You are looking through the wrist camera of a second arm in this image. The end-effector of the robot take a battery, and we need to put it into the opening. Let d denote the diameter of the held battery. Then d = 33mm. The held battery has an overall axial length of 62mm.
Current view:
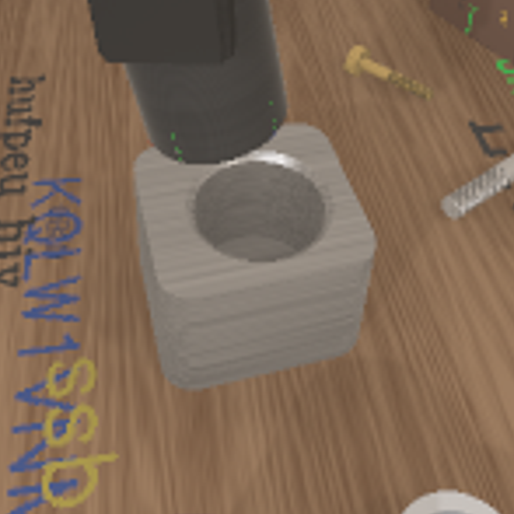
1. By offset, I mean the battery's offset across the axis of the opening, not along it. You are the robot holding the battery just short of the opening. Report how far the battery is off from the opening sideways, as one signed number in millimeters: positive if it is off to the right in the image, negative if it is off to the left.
-12 mm

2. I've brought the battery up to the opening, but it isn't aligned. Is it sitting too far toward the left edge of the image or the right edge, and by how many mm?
The left edge, 12 mm

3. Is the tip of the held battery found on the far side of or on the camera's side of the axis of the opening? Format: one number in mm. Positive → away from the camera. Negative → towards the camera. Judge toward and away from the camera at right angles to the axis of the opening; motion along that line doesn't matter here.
-10

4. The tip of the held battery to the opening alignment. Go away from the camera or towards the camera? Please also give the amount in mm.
Away, 10 mm

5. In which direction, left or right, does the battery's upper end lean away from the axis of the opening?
Left

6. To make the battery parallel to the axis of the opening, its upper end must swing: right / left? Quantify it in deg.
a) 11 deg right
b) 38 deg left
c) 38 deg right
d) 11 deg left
a

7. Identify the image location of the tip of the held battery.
(216, 112)

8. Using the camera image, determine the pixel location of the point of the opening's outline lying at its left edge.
(193, 200)

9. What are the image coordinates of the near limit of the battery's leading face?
(213, 165)

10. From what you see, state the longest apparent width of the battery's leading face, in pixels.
144 px

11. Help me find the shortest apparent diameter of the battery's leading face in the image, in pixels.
96 px

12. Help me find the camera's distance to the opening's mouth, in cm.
22.5 cm

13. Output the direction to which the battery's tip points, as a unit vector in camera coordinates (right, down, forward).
[0.14, 0.76, 0.63]

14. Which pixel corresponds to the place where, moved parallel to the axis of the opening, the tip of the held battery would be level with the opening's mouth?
(215, 230)
